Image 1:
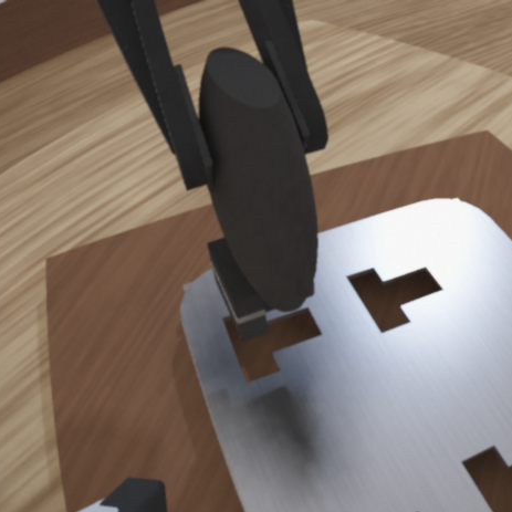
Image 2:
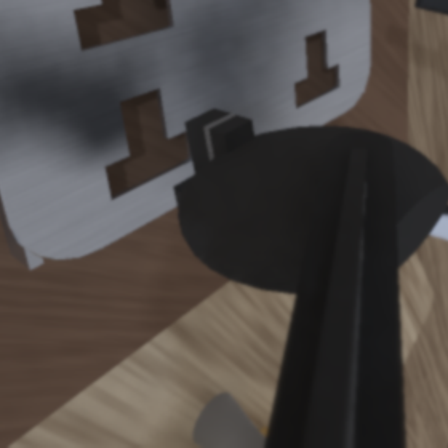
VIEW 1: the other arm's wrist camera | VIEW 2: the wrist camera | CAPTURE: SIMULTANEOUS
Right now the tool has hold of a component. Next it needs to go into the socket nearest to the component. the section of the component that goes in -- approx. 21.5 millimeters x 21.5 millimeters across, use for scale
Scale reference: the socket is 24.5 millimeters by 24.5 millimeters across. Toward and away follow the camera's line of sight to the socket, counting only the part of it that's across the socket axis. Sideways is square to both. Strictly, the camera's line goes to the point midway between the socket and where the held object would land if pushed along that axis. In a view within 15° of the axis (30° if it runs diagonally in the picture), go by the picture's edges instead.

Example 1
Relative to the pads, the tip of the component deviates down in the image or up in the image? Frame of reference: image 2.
down

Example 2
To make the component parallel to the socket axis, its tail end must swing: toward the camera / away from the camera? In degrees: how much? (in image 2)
away, 1°

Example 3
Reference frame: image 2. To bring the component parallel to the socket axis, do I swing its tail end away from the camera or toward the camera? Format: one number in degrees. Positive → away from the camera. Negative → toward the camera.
+1

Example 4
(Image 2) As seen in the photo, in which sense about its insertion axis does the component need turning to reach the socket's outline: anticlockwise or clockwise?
clockwise

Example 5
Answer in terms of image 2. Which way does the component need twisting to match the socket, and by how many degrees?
Clockwise, 2°

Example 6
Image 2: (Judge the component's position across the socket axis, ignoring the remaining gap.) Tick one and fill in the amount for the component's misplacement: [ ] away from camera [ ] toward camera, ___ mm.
Away from camera, 3 mm

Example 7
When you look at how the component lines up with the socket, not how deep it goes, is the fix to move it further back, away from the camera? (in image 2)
No

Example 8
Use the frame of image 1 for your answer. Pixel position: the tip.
(269, 298)

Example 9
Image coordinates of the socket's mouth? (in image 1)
(274, 334)

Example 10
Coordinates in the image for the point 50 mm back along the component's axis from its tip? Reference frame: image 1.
(245, 120)

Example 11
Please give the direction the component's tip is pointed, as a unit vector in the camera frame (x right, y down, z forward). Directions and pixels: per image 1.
[0.00, 0.70, 0.71]

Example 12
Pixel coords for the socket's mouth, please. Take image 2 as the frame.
(147, 138)

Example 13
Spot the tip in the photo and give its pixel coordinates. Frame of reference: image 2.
(205, 153)

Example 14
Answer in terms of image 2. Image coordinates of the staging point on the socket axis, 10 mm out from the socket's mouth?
(171, 148)

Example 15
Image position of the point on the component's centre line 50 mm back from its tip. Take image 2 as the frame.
(370, 214)

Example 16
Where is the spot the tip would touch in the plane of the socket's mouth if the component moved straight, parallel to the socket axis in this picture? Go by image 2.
(159, 134)

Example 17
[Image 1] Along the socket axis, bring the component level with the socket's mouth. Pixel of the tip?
(278, 343)
